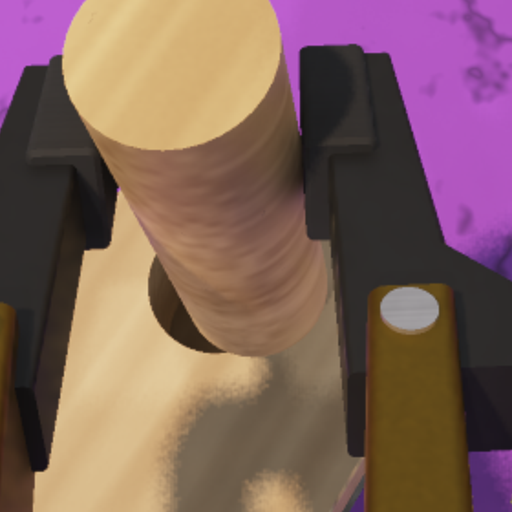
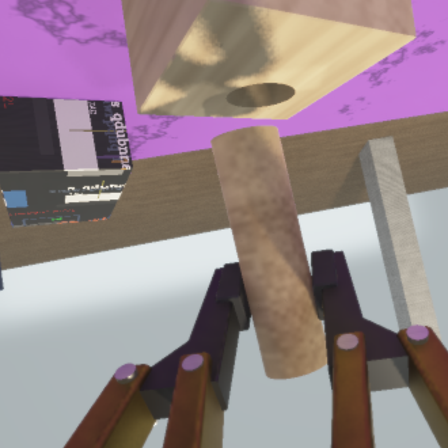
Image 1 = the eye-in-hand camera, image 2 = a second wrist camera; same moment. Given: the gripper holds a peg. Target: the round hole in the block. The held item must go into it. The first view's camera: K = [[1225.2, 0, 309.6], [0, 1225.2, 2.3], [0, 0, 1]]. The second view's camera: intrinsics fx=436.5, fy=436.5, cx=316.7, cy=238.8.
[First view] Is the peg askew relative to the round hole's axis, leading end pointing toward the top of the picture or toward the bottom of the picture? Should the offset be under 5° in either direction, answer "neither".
neither
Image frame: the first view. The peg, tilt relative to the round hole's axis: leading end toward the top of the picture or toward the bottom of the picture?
down
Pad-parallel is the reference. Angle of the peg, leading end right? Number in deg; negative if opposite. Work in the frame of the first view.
5
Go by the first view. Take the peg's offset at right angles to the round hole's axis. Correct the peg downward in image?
No
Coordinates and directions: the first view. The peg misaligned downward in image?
Yes
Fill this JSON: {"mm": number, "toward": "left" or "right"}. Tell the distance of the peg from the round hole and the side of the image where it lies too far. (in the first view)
{"mm": 6.0, "toward": "right"}
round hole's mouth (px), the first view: [217, 282]
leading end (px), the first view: [256, 285]
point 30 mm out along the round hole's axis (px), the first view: [203, 219]
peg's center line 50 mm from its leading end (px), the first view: [201, 131]
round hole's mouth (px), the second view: [261, 96]
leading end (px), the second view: [244, 135]
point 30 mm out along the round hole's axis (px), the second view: [275, 198]
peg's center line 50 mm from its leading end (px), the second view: [284, 307]
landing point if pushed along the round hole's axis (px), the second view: [238, 95]
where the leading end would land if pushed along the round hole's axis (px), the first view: [258, 305]
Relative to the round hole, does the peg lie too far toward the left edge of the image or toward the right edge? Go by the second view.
It lies too far toward the left edge.
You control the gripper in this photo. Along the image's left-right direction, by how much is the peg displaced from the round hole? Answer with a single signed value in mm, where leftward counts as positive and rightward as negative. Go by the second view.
+6.3 mm
